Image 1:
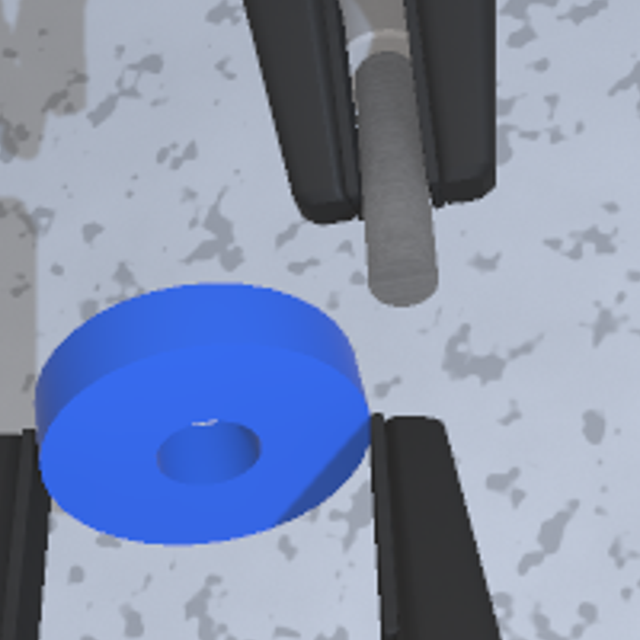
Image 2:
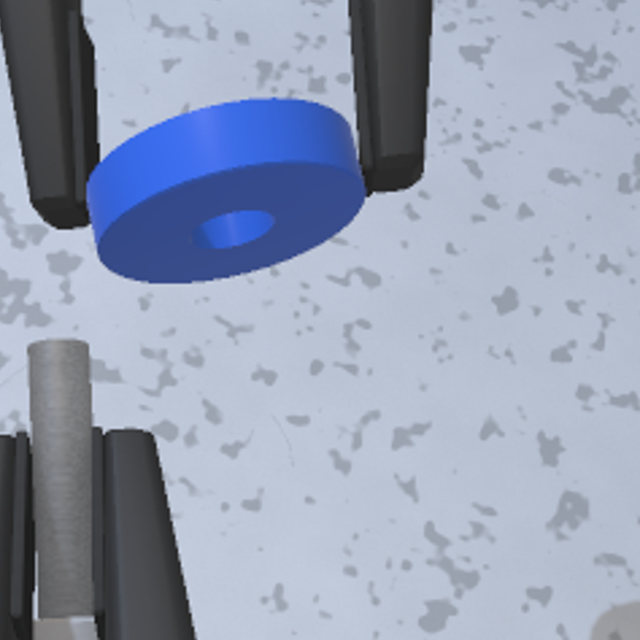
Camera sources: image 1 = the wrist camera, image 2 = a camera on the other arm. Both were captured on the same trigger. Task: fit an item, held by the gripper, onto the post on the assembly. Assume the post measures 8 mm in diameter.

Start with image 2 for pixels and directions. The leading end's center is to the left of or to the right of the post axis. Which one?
Right

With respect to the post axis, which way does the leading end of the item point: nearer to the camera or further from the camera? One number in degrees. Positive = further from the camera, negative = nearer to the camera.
-2

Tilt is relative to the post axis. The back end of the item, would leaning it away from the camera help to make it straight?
No

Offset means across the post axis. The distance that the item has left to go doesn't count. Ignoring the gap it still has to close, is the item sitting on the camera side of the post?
Yes

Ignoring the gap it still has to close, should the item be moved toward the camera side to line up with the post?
No
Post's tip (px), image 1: [403, 282]
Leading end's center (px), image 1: [198, 394]
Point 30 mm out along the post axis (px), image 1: [422, 502]
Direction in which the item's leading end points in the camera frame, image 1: [-0.19, -0.83, 0.52]
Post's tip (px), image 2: [58, 346]
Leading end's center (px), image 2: [231, 230]
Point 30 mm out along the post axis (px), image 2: [48, 124]
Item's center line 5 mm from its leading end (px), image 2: [223, 194]
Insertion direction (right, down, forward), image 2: [0.05, 0.99, -0.10]
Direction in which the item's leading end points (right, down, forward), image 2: [0.19, 0.97, -0.14]
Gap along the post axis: 13 mm
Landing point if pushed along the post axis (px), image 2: [237, 332]
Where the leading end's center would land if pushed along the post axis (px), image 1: [200, 301]
